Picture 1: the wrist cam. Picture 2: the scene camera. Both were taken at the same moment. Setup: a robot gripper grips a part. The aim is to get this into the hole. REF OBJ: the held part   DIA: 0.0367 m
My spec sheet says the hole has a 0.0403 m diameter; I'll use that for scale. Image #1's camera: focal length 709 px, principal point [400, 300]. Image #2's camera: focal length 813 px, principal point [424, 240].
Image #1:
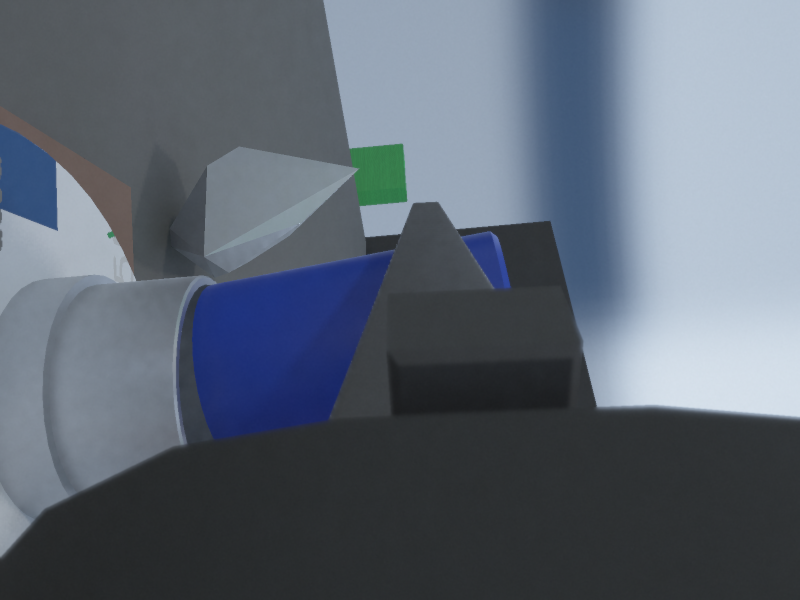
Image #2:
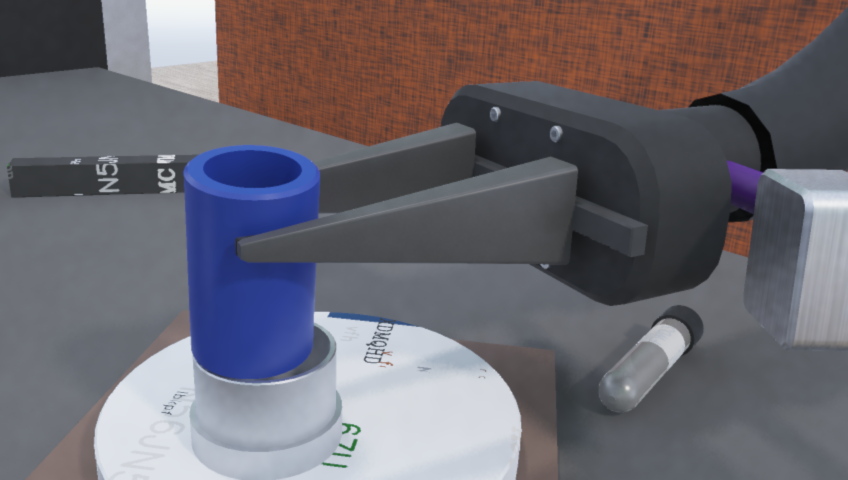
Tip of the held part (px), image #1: [230, 372]
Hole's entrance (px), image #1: [215, 385]
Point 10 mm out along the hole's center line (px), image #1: [265, 381]
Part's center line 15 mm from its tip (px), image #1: [301, 360]
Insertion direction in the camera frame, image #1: [-1.00, 0.08, 0.04]
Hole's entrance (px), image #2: [265, 346]
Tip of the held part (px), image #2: [252, 342]
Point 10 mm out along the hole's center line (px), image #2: [264, 317]
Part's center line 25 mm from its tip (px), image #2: [252, 271]
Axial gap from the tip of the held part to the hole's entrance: 2.2 mm
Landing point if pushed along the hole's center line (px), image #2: [253, 348]
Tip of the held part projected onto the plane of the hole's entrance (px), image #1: [219, 373]
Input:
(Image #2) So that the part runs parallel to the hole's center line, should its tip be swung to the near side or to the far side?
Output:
Near side
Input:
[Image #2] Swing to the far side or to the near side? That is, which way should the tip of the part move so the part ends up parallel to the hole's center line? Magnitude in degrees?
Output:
6° to the near side
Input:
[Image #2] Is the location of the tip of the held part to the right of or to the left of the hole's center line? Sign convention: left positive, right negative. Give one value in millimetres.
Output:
+3.8
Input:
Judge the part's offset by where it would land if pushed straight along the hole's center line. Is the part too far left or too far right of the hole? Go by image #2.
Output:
left
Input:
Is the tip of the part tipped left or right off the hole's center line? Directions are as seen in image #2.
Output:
Left
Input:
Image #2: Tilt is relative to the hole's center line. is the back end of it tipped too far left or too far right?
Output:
right
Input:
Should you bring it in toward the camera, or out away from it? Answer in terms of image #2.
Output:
Out away from it
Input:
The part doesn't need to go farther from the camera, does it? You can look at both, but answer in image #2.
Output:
Yes, it does.
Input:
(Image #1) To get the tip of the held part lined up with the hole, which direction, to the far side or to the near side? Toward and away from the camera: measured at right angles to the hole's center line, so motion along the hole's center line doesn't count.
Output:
Near side
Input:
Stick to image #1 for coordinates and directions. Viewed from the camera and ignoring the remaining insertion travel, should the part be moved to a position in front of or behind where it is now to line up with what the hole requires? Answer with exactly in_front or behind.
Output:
in_front
